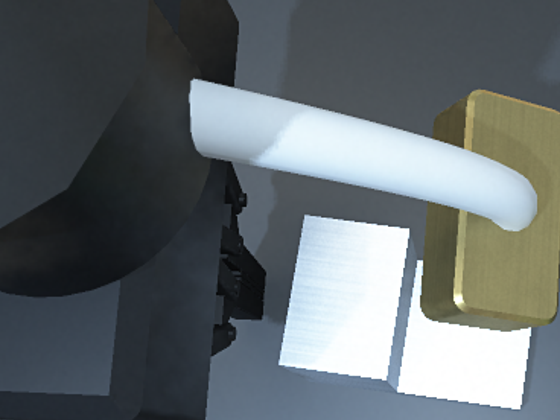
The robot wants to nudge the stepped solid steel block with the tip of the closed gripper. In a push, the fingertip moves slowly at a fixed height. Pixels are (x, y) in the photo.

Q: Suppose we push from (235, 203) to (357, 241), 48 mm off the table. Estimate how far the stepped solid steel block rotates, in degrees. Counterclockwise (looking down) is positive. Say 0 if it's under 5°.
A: -16
